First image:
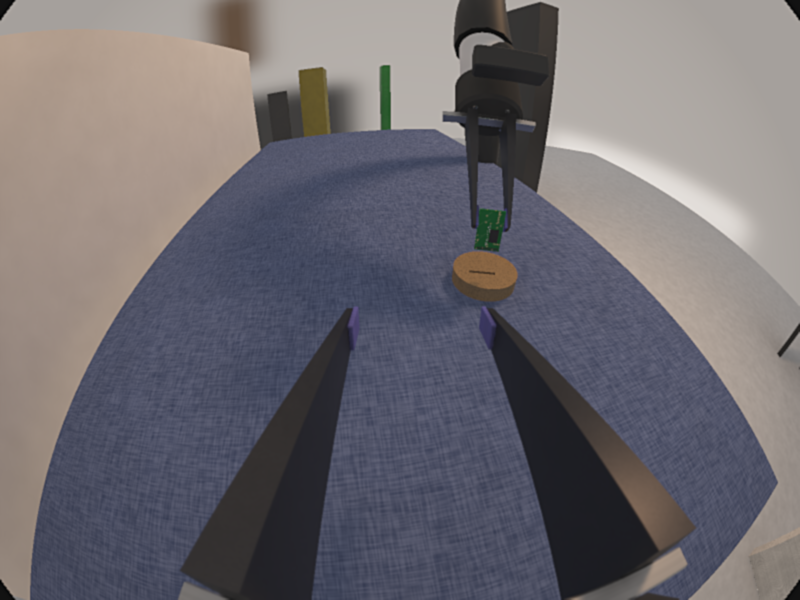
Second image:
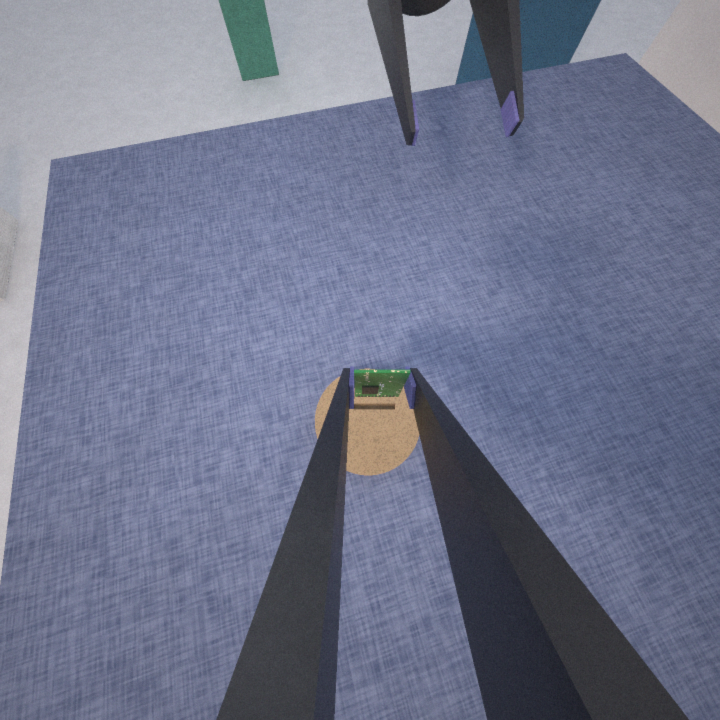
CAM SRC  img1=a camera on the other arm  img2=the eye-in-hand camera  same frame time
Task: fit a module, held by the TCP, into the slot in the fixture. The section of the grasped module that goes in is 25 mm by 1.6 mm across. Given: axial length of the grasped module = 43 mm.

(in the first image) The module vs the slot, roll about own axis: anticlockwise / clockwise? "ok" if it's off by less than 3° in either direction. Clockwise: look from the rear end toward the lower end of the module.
ok
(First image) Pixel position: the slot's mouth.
(482, 272)
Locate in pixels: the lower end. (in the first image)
(486, 250)
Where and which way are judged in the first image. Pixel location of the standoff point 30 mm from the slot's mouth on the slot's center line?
(486, 247)
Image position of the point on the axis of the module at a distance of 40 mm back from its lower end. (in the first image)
(492, 213)
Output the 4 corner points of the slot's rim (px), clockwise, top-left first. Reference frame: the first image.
(469, 270), (494, 272), (495, 274), (469, 272)
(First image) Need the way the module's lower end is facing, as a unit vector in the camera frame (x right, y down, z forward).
[0.00, 0.76, 0.65]
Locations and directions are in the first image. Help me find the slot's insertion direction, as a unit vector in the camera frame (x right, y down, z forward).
[0.00, 0.76, 0.65]
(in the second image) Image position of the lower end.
(376, 395)
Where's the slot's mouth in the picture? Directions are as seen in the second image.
(374, 406)
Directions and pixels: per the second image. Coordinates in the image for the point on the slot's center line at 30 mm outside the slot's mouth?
(377, 395)
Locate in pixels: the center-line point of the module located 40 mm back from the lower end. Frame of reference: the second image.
(381, 373)
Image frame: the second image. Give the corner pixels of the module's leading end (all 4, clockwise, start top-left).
(355, 394), (398, 394), (398, 397), (355, 397)
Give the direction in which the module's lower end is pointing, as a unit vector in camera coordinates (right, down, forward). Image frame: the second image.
[0.00, 0.36, 0.93]
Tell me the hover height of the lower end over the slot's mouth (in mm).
27 mm
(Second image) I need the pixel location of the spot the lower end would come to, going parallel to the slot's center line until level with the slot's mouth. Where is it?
(374, 405)
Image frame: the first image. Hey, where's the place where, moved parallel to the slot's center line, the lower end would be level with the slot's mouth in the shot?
(482, 272)
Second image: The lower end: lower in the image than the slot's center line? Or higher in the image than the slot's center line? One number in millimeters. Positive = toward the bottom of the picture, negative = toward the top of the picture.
0
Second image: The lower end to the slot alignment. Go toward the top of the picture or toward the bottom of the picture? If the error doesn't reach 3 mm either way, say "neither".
neither
